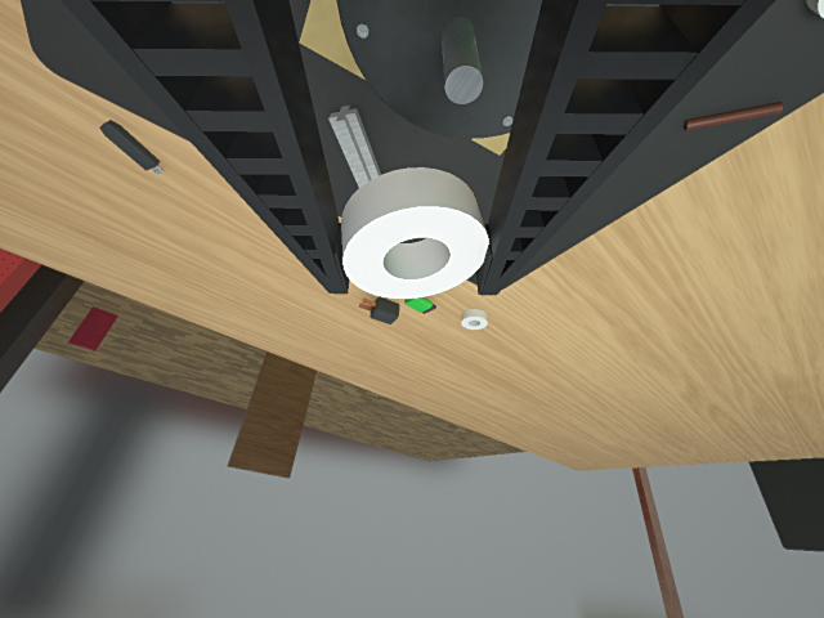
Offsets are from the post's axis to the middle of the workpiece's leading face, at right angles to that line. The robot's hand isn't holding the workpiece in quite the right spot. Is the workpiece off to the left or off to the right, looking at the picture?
It's off to the left.
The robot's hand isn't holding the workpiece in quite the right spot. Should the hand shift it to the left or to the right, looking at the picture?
It should shift it to the right.
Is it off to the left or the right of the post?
left
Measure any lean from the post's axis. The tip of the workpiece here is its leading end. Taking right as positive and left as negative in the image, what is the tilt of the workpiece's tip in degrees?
-8°
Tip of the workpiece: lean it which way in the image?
Right
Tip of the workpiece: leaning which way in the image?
Left
